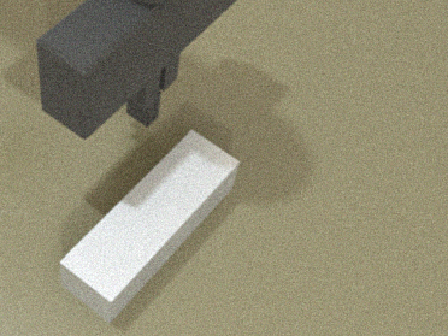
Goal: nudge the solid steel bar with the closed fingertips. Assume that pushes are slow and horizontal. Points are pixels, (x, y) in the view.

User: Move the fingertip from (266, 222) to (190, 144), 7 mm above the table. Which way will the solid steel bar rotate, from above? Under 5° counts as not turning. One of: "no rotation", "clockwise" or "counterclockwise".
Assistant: counterclockwise
